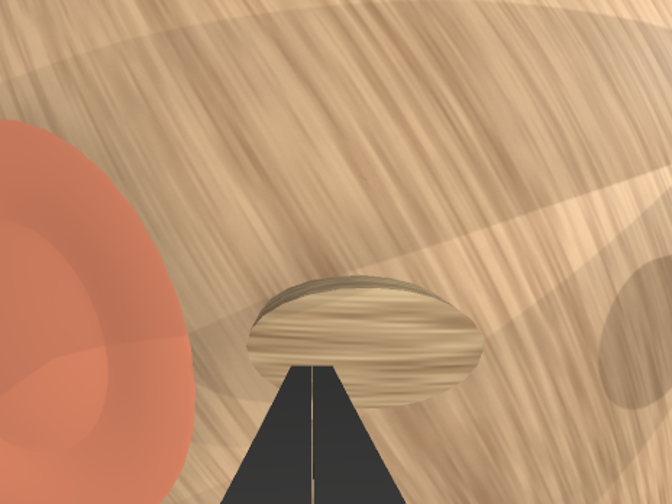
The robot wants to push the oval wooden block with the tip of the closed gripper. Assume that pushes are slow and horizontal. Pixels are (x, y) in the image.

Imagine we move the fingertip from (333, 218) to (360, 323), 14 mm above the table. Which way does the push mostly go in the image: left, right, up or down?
down

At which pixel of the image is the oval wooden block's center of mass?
(364, 338)

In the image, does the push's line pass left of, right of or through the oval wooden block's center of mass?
Through it

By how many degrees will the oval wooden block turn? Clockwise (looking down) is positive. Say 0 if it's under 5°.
0
